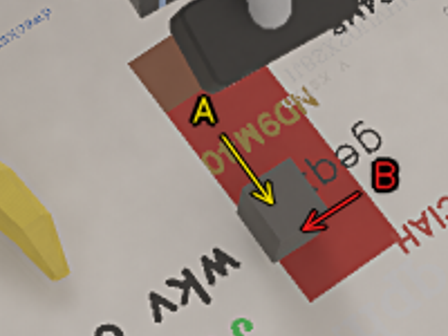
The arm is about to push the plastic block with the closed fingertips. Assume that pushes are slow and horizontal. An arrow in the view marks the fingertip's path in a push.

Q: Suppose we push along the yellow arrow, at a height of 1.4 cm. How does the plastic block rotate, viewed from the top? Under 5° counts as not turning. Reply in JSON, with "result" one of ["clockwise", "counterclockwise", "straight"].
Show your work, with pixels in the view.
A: The push goes from (223, 136) to (271, 202).
In the view, it goes mostly down.
The center of mass is at (281, 211).
The push's line passes through the center of mass.
Pushing down, through the center of mass, slides it with almost no turn.
Answer: {"result": "straight"}
